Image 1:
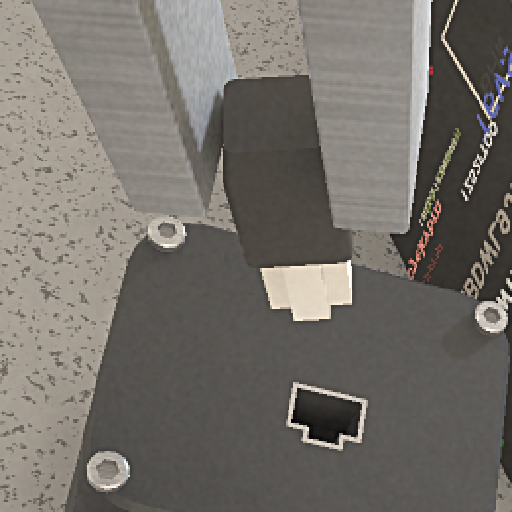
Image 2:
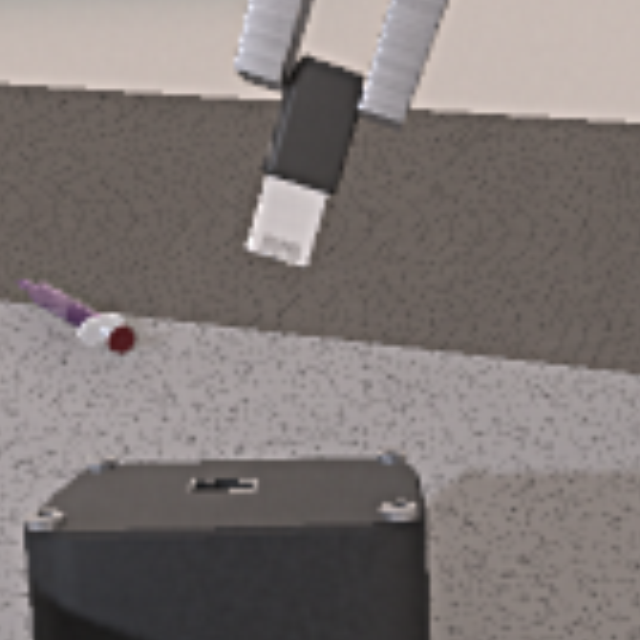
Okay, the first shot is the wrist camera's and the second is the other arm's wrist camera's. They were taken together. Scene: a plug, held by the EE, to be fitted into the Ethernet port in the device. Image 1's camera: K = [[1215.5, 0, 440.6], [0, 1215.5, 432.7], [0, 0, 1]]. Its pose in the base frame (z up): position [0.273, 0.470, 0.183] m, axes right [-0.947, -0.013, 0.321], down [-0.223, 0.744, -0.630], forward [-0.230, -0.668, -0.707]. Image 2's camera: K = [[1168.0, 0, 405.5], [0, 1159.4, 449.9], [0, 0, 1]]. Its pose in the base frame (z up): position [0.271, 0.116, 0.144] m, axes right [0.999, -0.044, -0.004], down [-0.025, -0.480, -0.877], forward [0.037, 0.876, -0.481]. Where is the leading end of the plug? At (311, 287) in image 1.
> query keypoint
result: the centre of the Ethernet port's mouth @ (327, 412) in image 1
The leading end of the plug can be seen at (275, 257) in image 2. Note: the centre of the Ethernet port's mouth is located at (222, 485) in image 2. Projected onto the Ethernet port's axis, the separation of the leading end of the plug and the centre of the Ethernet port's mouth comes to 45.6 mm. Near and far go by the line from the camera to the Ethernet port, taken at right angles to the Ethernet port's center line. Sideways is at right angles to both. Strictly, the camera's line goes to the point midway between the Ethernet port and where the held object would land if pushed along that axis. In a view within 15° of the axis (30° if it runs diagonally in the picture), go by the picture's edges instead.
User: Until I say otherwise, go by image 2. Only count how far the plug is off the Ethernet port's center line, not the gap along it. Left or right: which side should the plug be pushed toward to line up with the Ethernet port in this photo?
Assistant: left

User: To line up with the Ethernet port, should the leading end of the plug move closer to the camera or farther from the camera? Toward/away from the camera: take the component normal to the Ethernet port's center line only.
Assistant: closer

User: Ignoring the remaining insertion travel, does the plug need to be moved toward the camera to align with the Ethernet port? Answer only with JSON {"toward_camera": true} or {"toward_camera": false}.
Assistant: {"toward_camera": true}

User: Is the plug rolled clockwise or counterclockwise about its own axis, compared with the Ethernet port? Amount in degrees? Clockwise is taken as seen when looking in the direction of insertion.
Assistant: counterclockwise, 10°

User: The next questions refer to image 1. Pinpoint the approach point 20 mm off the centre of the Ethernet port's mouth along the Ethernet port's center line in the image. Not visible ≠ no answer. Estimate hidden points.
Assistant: (354, 364)

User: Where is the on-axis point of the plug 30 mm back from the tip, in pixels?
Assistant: (284, 157)

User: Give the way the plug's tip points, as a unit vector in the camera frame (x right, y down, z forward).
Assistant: [0.01, 0.42, 0.91]

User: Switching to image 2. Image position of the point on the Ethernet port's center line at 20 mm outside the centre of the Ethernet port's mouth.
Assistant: (217, 388)

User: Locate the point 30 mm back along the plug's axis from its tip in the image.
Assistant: (319, 108)

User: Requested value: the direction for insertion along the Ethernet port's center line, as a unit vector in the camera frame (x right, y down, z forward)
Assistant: [0.02, 0.98, 0.21]

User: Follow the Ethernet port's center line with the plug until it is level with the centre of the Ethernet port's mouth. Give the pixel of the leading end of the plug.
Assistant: (284, 480)

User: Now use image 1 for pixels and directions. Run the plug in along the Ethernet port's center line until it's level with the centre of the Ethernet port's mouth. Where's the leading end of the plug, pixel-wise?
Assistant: (257, 414)
